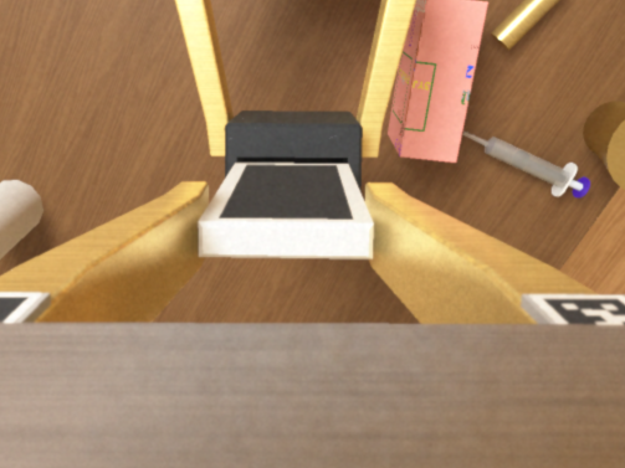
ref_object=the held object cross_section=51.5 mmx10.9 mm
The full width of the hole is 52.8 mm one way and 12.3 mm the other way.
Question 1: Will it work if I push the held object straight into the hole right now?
Yes. It's lined up and straight, so slide it straight in.
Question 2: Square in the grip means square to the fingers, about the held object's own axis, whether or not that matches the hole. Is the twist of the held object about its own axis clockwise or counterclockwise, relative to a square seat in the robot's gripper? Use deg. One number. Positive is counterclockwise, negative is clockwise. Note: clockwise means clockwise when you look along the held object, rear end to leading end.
0
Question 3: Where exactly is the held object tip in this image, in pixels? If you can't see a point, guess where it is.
(291, 174)
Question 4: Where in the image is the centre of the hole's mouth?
(292, 169)
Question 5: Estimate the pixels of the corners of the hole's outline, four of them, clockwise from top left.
(236, 156), (347, 157), (347, 183), (237, 181)
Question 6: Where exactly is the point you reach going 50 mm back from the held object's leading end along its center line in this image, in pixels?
(289, 201)
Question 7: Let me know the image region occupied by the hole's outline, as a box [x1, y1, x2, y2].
[236, 156, 347, 183]
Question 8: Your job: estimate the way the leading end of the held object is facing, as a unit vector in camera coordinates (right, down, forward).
[0.02, -0.16, 0.99]
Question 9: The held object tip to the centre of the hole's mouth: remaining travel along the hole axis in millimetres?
Hard to tell when looking along the axis: about 3 to 32 mm. A side view would help.
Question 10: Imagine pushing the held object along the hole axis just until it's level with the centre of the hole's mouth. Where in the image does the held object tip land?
(292, 170)
